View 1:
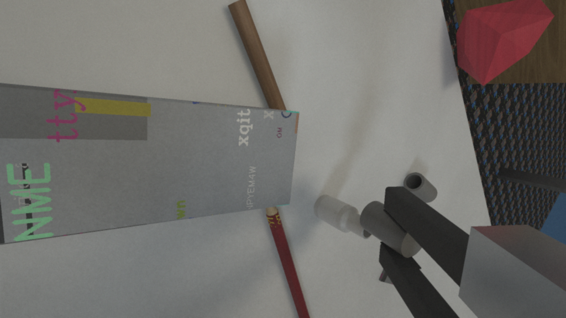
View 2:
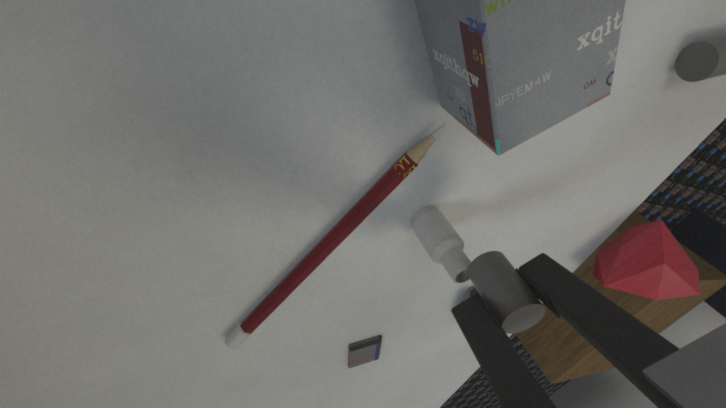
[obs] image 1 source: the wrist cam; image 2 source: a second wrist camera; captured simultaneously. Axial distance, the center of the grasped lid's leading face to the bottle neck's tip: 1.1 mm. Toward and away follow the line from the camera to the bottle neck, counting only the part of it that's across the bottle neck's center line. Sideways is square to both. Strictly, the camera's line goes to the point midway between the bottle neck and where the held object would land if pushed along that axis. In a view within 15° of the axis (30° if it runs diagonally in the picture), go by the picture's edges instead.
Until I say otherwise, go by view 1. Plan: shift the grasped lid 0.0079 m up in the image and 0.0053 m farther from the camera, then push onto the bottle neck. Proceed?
Not yet. That move goes the wrong way. Swing the grasped lid's rear end 6° up in the image and 3° farther from the camera, pivoting on its leading end. Shift the grasped lid 0.0079 m down in the image and 0.0053 m farther from the camera. Then guide it straight on.
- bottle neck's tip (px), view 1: (368,230)
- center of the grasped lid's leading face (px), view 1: (371,215)
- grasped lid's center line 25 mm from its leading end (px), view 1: (410,239)
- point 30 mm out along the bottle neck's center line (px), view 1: (420,256)
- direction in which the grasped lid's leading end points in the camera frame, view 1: [-0.46, -0.27, 0.85]
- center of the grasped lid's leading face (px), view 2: (485,265)
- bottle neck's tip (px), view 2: (465,275)
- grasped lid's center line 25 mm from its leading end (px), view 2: (520,314)
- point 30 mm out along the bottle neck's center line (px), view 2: (509,338)
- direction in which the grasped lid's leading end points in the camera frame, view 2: [-0.23, -0.59, 0.77]
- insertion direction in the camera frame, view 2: [-0.33, -0.62, 0.71]
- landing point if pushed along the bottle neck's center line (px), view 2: (484,263)
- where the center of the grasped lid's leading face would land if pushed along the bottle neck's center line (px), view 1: (369,214)
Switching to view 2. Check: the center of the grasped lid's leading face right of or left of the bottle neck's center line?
right
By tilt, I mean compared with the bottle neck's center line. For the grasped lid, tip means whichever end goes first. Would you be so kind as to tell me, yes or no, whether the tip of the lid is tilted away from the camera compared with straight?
Yes
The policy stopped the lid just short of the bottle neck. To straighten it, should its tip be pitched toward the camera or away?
Its tip should be pitched toward the camera.
